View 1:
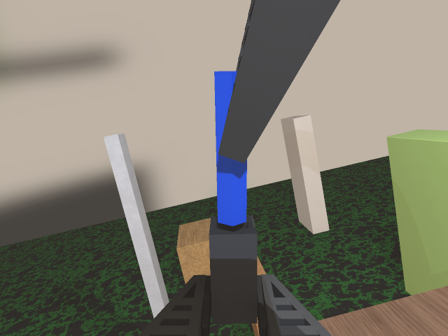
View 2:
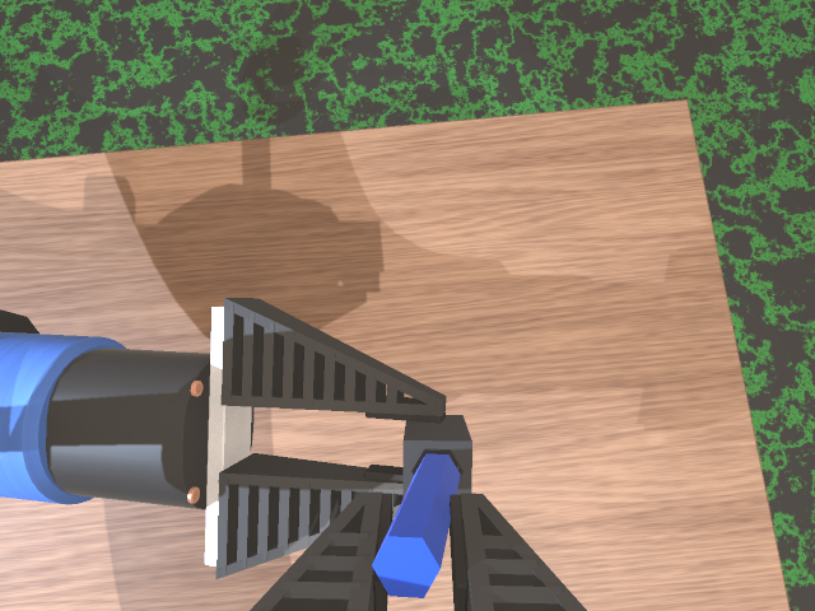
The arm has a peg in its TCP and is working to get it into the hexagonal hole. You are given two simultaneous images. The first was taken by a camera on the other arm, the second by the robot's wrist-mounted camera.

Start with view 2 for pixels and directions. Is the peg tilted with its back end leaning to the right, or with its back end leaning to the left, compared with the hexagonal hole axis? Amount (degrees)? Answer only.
left, 7.5 deg
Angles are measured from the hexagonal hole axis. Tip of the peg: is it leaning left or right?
Right.
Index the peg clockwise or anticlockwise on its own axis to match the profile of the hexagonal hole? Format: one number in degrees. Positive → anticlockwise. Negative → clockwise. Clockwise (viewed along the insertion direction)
-1.8
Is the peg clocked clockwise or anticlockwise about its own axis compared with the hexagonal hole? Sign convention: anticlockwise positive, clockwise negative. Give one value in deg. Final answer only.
1.8
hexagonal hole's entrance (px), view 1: (232, 224)
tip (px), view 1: (231, 218)
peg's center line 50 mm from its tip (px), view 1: (230, 83)
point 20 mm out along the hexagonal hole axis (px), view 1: (231, 173)
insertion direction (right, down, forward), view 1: [0.02, 0.98, 0.19]
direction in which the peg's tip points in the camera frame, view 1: [0.01, 0.95, 0.32]
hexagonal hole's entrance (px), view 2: (437, 471)
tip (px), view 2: (437, 473)
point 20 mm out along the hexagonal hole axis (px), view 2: (439, 496)
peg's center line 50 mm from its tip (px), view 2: (409, 557)
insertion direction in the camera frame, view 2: [0.03, -0.01, 1.00]
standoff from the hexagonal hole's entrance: 2 mm
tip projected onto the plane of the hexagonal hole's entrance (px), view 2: (437, 471)
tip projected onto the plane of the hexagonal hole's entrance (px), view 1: (231, 224)
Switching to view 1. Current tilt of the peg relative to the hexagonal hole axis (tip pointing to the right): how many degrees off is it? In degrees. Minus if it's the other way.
-0.6
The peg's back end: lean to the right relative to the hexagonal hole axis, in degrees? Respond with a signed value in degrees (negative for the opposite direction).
0.6
